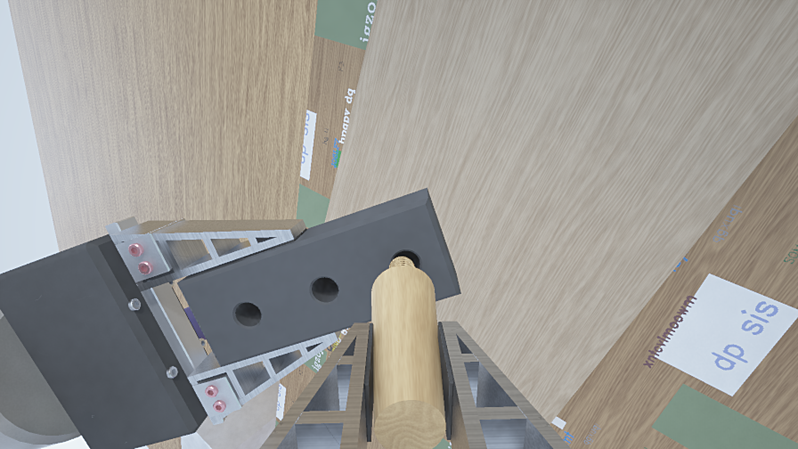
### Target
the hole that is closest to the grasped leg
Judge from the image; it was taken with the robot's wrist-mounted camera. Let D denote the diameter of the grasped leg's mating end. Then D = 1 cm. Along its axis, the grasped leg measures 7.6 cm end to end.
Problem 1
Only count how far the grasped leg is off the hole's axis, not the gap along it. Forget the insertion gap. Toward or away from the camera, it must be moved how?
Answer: Toward the camera
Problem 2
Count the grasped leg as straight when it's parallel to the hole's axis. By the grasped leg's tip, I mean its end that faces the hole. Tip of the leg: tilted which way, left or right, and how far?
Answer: 4° to the left
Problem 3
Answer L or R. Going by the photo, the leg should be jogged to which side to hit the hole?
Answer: R
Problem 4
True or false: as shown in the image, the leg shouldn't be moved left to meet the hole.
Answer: True
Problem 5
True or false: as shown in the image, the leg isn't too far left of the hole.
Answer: False
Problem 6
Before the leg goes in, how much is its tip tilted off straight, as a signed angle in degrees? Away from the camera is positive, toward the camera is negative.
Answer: -5°
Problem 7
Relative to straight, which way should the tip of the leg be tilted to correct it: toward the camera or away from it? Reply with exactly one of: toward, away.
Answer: away
